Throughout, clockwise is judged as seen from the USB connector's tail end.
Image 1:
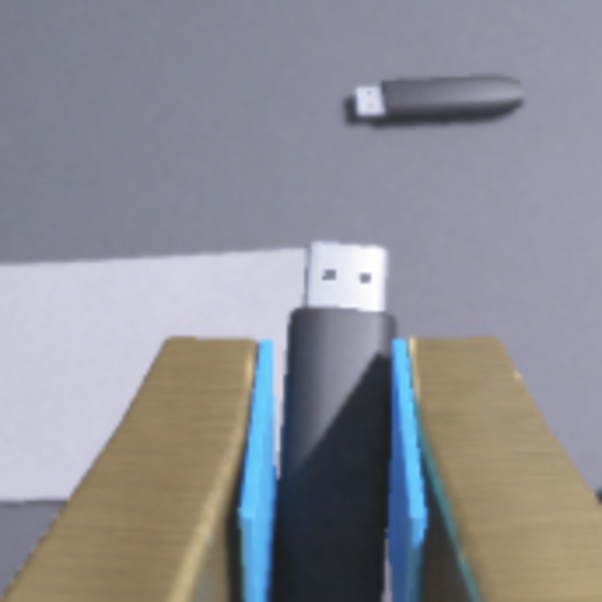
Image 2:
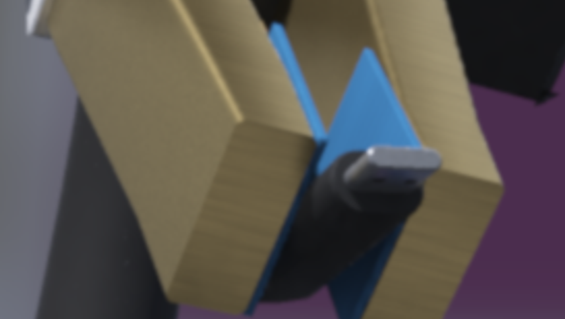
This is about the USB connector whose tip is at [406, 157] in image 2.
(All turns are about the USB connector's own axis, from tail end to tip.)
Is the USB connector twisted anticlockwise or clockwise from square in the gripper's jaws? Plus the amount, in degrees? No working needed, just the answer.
Clockwise, 9.5°
